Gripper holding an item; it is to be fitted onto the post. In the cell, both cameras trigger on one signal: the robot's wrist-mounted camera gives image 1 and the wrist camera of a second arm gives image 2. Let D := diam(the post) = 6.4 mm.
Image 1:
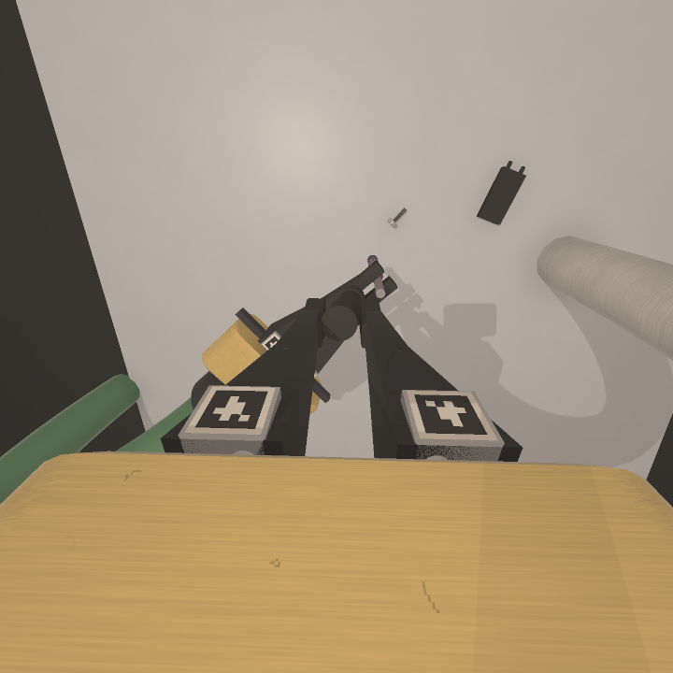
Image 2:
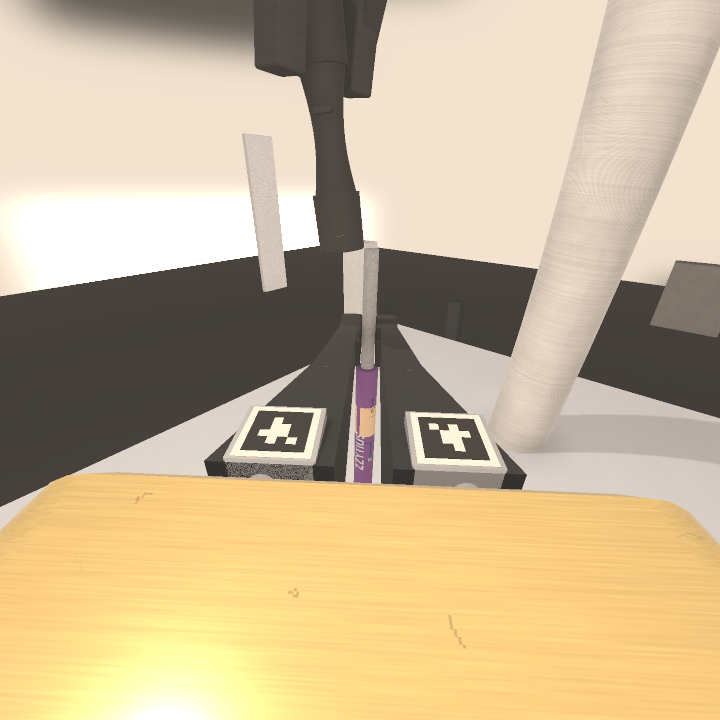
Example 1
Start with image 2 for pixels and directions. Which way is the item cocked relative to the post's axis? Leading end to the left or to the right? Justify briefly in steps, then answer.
Leading end at [342, 249]
50 mm back along its center line: [323, 85]
If it were straight, that would be at [342, 83]
The difference has a component of 19.2 px to the left
At about 3.2 px/mm, that's 19.2 / 3.2 = 6.0 mm
Its rear end leans asin(6.0 / 50) = 7° that way, so its leading end points to the right
So: right
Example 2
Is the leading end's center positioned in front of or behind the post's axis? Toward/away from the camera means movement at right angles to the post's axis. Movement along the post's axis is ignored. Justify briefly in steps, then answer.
Image 2: leading end at [342, 249], post at [371, 249]
Image 1: leading end at [352, 297], post at [380, 293]
Let g be the gap along the axis, d the offset away from image 2's camera, and s the offset to the right in image 2
s ≈ -11.7 mm
In image 2 it looks -0.6 mm out along the axis: 0.99 g + 0.16 d + 0.01 s = -0.6
In image 1 it looks -19.0 mm across the axis (right is positive): 0.88 d + 0.47 s = -19.0
Solving: g = 2.0 mm, d = -15.3 mm
So: in front
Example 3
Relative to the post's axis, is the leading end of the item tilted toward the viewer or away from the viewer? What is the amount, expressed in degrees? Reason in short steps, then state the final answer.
If it were straight, the item would be seen about 81° from end-on
It's seen about 83° from end-on
Its rear end leans 83 - 81 = 2° away from the viewer, so its leading end points toward the viewer
So: 2° toward
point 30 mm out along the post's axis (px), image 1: [383, 306]
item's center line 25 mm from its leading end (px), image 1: [349, 303]
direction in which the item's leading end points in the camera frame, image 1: [0.12, -0.27, 0.95]
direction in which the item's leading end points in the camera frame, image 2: [0.10, 0.90, 0.43]
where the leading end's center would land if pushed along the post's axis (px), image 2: [342, 255]
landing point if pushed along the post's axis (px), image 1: [352, 296]
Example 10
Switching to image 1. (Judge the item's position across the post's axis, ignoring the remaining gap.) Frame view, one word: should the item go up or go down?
up
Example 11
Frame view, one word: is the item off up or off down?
down
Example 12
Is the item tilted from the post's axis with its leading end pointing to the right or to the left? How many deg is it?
3° right
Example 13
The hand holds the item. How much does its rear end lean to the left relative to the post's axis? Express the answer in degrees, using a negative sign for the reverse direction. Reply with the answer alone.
3
